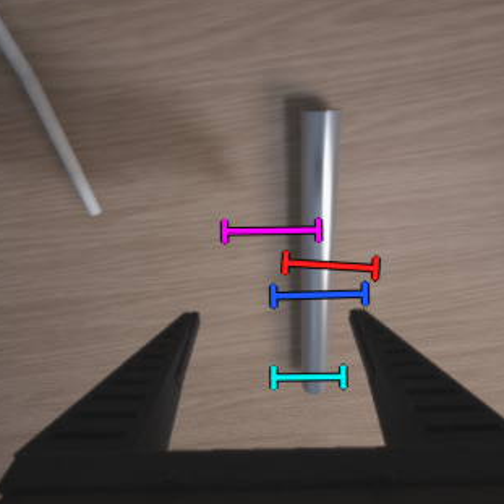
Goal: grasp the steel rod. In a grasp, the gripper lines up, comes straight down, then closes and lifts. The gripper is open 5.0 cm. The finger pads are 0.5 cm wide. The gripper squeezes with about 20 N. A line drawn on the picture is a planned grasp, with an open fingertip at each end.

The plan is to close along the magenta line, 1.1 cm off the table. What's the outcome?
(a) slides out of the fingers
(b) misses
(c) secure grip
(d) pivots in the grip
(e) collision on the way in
e
